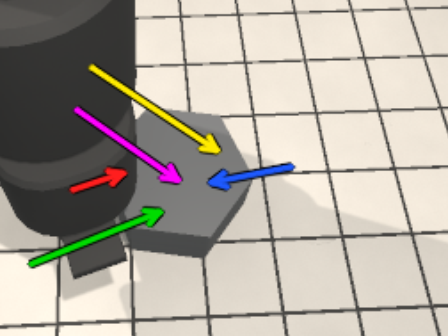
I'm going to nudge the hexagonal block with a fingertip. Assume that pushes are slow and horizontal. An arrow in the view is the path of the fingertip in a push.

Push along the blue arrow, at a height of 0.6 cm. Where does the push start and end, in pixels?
From (290, 167) to (211, 182)

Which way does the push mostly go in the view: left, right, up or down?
left

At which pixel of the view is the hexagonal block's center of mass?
(175, 182)

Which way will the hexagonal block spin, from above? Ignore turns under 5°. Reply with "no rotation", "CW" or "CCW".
no rotation
